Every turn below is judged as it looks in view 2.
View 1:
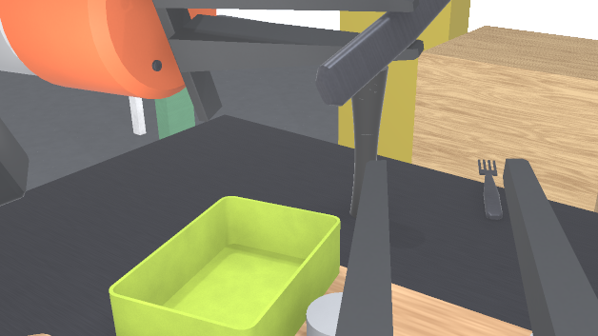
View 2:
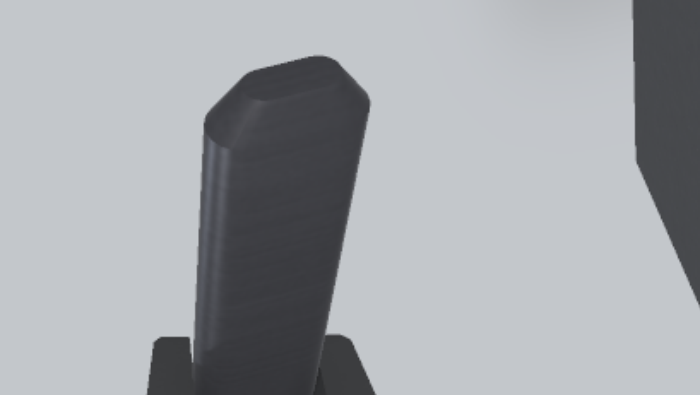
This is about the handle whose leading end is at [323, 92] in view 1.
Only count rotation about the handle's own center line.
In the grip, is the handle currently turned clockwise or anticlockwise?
Anticlockwise

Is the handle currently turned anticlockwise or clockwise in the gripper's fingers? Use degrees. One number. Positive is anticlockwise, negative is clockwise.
+17
